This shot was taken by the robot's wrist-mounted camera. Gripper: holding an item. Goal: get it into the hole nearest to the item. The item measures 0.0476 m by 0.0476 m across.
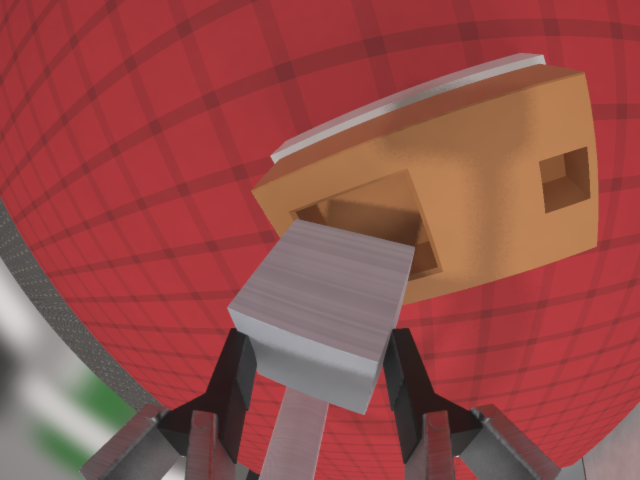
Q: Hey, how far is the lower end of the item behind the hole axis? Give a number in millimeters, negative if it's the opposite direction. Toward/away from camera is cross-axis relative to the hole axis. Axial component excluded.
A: +6.9
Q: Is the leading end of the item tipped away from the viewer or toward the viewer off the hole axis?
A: toward
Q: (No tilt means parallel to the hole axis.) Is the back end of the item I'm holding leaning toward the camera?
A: No.
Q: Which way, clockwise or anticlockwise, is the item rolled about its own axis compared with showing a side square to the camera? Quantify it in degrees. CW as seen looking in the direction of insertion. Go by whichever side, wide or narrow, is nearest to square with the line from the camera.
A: anticlockwise, 16°
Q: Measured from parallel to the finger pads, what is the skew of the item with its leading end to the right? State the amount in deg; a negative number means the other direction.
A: +24
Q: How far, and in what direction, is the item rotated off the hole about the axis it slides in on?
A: 27 degrees clockwise
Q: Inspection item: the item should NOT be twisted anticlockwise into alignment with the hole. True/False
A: False
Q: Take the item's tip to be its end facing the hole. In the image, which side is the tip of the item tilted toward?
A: Right
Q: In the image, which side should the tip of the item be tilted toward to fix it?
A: Left
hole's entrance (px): (369, 242)
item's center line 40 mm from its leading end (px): (312, 352)
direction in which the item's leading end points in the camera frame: [0.40, -0.61, 0.68]
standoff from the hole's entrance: 15.6 mm
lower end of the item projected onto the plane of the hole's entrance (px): (355, 253)
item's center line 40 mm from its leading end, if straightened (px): (337, 351)
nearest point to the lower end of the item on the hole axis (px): (367, 264)
